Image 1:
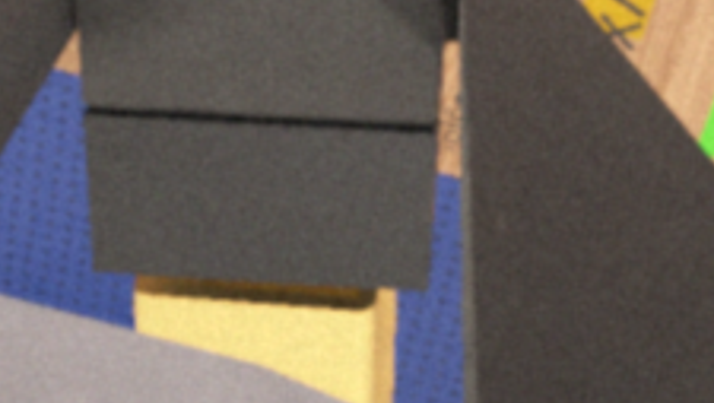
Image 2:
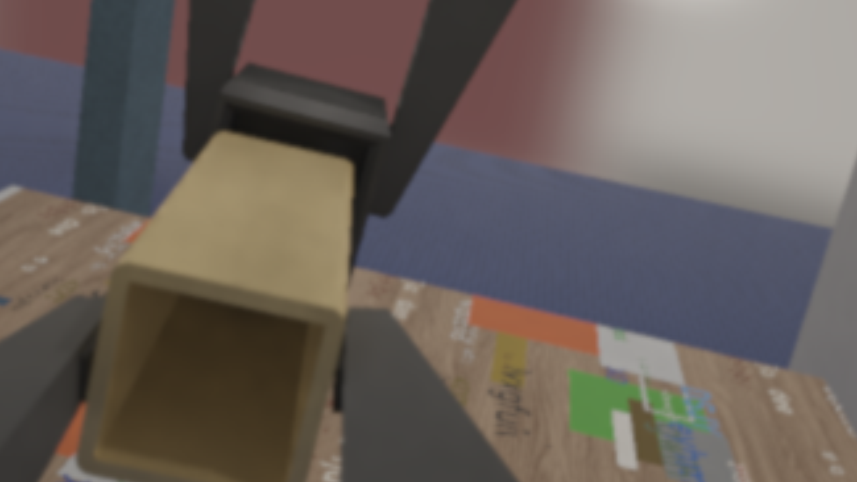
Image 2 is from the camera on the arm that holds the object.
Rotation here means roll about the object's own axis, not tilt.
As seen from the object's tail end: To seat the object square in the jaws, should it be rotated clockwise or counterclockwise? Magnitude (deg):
counterclockwise, 11 degrees
